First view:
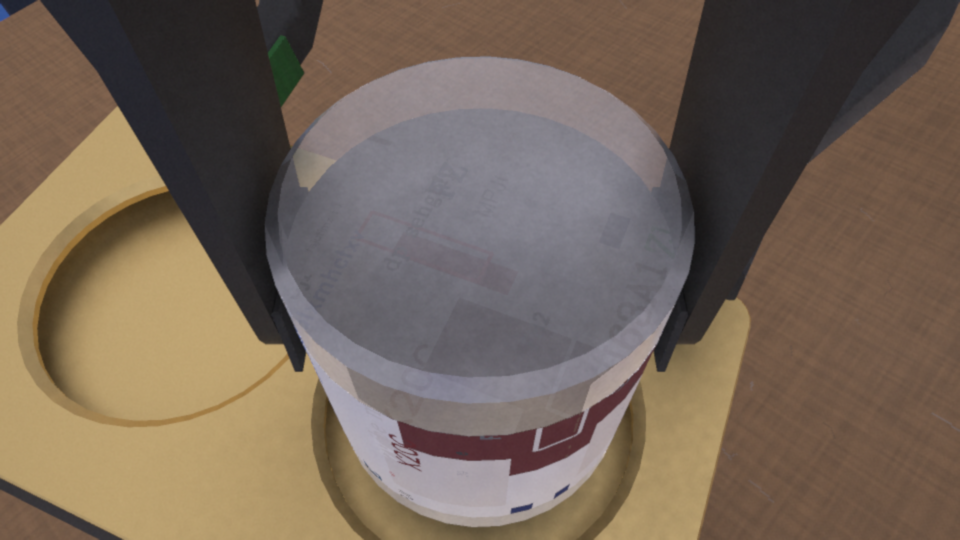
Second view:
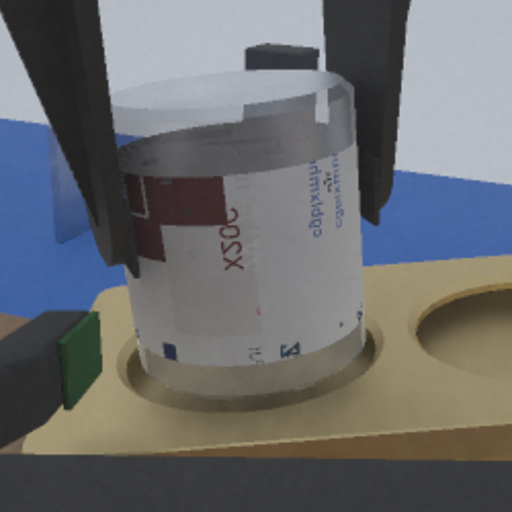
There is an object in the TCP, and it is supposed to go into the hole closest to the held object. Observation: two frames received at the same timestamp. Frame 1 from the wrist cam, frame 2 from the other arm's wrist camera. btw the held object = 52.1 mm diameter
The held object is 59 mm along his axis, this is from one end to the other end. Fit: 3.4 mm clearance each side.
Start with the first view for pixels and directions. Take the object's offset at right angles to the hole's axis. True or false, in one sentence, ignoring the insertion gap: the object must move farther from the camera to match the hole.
False, it must not move farther from the camera.

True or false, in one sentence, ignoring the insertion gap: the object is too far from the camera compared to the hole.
True, it is too far from the camera.

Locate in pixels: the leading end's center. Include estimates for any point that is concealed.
x=480, y=387

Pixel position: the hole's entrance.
x=478, y=403

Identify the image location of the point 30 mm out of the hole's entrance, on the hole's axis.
x=478, y=328

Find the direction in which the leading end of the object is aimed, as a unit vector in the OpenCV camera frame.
[0.00, 0.54, 0.84]

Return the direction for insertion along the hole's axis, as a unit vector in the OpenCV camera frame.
[0.00, 0.54, 0.84]

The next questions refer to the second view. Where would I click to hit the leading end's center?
x=254, y=348

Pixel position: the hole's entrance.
x=250, y=344

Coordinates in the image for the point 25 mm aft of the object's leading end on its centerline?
x=243, y=246

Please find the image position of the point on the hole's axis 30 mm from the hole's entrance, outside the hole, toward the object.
x=237, y=222

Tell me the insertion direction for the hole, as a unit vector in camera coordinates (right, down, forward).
[0.07, 0.91, 0.42]

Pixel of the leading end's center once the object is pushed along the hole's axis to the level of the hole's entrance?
x=254, y=349

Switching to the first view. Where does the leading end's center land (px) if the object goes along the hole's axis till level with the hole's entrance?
x=480, y=388

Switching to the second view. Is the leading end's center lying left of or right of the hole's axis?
right
